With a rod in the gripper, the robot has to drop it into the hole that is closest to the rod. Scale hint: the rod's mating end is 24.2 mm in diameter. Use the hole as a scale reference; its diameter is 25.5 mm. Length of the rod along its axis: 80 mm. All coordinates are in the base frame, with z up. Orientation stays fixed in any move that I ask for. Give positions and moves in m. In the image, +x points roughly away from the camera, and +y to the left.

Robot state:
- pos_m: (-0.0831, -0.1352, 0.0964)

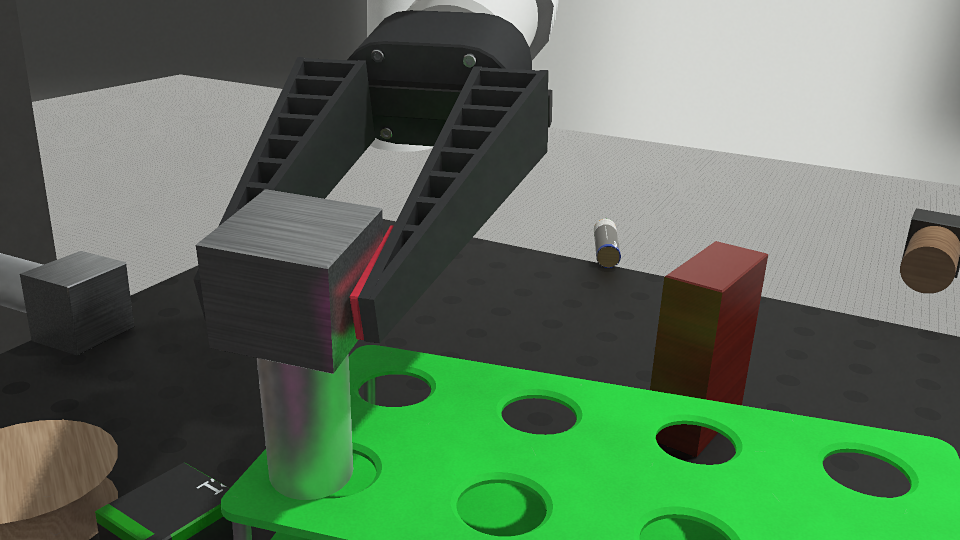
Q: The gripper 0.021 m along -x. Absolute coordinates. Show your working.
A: Now at (-0.0831, -0.1352, 0.0964)
Move by (-0.0210, 0.0000, 0.0000)
x: -0.0831 - 0.0210 = -0.1041
y: -0.1352 + 0.0000 = -0.1352
z: 0.0964 + 0.0000 = 0.0964
Final answer: (-0.1041, -0.1352, 0.0964)

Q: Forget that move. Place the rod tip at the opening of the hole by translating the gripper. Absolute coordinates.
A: (-0.0797, -0.1410, 0.0948)
